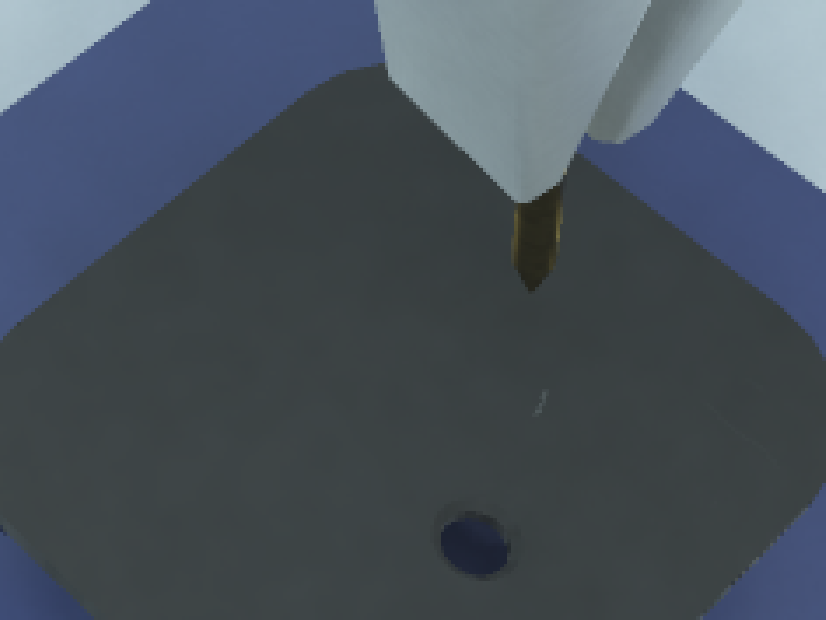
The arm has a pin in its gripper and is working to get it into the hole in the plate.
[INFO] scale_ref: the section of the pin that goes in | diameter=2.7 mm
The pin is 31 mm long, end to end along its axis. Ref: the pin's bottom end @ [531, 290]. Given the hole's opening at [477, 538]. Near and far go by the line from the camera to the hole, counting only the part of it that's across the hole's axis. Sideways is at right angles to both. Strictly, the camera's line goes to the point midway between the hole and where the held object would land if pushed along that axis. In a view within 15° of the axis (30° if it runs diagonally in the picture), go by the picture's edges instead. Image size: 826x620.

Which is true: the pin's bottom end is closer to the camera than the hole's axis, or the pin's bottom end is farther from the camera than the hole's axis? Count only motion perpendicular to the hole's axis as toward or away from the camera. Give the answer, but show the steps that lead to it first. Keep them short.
Tip at [531, 290], hole at [477, 538]
Gap along the axis ≈ 0.2 mm
Pushed straight in, it lands at [530, 291]
Its miss has a component of 248.1 px farther from the camera
Scale that way ≈ 13.67 px/mm
Offset = 248.1 / 13.67 = 18.1 mm
Answer: farther

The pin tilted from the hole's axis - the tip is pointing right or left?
right

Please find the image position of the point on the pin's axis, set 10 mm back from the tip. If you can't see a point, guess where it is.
[538, 208]

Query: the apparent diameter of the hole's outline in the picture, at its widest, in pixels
73

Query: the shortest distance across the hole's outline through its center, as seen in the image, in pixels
61

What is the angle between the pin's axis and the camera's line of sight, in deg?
30

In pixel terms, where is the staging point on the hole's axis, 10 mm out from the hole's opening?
[512, 459]

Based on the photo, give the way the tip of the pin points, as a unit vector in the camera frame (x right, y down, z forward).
[0.16, 0.56, 0.81]

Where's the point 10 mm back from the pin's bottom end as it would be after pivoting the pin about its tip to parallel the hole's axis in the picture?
[566, 202]

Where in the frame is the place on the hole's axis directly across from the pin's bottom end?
[478, 537]
